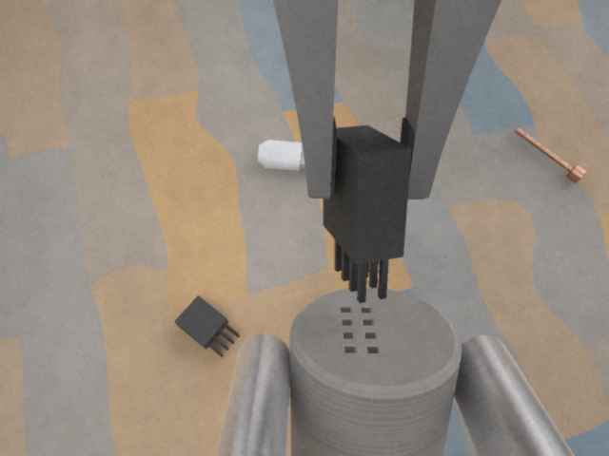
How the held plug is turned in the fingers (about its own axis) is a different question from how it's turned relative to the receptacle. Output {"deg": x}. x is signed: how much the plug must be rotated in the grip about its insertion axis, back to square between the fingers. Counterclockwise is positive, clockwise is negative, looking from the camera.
{"deg": -17}

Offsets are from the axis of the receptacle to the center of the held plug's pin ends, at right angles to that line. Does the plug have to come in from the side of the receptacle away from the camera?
Yes

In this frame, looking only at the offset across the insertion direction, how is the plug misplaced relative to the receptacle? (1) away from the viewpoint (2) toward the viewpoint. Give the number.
1

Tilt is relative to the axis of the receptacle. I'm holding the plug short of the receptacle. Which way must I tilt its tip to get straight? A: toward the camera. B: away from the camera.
B

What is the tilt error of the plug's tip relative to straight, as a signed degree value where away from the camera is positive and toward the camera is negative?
-2°

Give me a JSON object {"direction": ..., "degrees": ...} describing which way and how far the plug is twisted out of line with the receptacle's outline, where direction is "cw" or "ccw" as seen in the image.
{"direction": "ccw", "degrees": 17}
